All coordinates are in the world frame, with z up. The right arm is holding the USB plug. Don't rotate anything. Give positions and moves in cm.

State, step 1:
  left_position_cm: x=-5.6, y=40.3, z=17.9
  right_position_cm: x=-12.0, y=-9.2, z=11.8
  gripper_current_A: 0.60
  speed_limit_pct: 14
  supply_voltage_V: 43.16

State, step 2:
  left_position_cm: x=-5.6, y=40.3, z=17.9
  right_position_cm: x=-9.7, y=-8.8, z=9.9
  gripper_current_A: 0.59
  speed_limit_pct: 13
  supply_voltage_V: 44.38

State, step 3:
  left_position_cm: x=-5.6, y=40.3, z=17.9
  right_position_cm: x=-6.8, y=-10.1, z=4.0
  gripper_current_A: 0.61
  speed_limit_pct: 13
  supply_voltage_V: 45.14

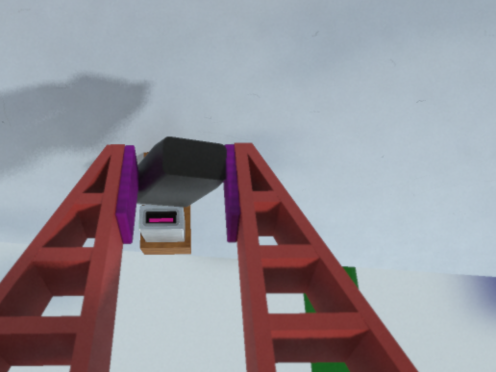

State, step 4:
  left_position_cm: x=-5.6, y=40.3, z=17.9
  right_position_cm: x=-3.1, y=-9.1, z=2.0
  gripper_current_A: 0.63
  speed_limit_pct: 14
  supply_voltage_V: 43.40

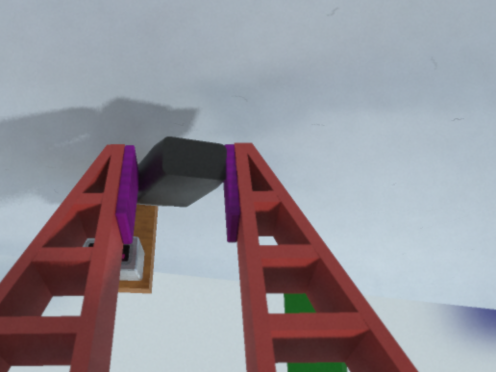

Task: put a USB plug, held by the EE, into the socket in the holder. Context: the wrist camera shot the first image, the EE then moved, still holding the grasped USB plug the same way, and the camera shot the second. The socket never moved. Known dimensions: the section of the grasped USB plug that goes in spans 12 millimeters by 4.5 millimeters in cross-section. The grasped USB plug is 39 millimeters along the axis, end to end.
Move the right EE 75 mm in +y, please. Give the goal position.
x=-3.1, y=-1.6, z=2.0
